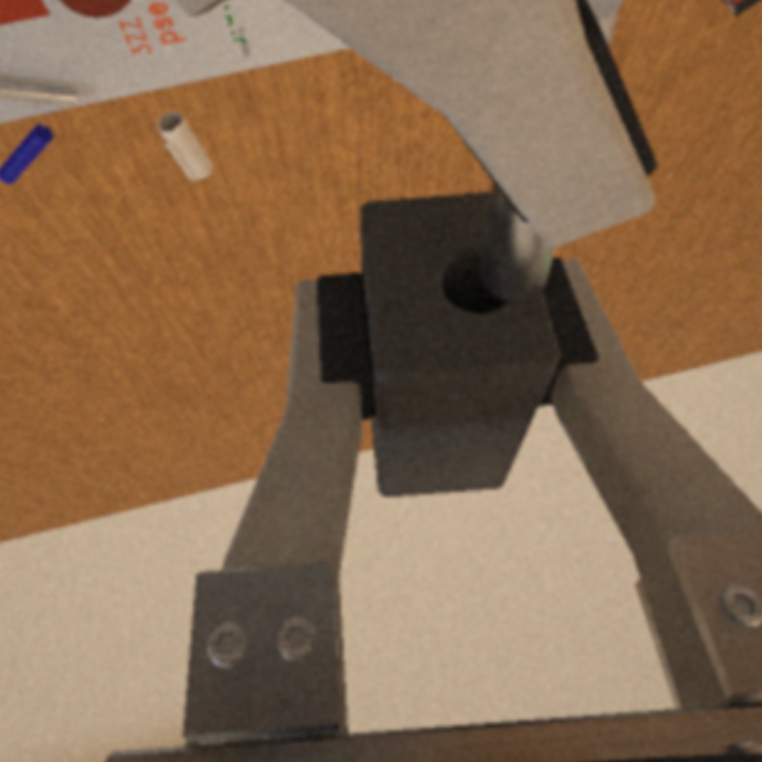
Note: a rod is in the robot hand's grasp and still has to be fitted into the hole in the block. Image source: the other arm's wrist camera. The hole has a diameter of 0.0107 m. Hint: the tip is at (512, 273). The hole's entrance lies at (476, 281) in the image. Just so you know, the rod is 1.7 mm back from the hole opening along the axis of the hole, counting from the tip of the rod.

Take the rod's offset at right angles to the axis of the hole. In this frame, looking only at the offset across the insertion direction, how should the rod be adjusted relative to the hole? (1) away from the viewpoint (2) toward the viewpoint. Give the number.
2

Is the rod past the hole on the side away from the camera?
Yes

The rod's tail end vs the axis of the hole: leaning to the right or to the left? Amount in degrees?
2° left
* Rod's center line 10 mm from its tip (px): (520, 233)
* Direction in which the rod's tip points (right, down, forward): [0.09, 0.63, 0.77]
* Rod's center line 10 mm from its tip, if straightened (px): (523, 233)
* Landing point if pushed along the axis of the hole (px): (511, 279)
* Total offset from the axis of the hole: 5.4 mm
